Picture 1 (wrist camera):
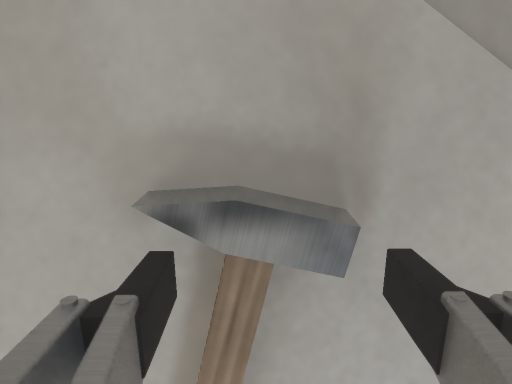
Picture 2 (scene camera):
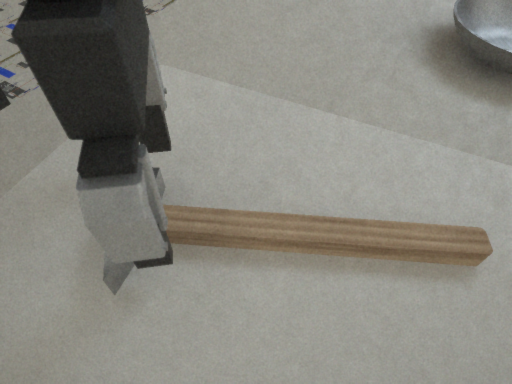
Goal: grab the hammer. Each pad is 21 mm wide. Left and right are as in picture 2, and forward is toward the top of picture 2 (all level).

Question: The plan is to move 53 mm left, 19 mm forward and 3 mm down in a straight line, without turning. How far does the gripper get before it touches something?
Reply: About 10 mm
